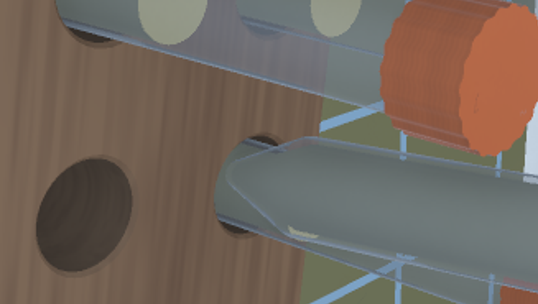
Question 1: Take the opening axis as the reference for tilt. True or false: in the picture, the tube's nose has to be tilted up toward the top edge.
True
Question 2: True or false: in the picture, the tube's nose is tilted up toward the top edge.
False
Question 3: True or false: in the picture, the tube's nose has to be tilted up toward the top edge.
True
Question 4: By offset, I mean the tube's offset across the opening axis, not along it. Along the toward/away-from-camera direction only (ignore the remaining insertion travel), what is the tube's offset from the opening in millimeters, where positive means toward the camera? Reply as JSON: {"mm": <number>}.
{"mm": -7}
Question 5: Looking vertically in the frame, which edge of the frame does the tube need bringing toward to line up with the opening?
The bottom edge
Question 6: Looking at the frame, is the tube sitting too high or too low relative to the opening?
Too high
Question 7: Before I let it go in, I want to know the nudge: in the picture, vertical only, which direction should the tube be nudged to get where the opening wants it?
Down
